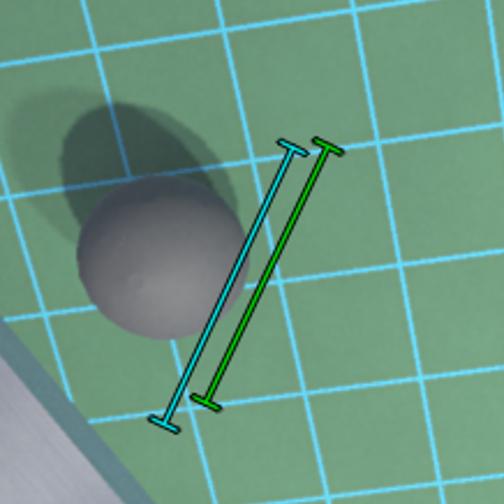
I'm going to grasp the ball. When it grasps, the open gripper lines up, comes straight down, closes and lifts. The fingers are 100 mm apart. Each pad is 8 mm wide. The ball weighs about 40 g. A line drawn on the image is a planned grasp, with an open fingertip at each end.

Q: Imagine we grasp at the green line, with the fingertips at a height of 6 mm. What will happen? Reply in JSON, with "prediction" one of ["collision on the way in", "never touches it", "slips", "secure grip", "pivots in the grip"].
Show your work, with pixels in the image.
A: Open fingertips: (205, 402) and (327, 146)
Way in: clear.
The fingers overlap it by 26 mm from their tips.
They meet a corner or a slope.
That's too steep for friction to hold.
Answer: {"prediction": "slips"}
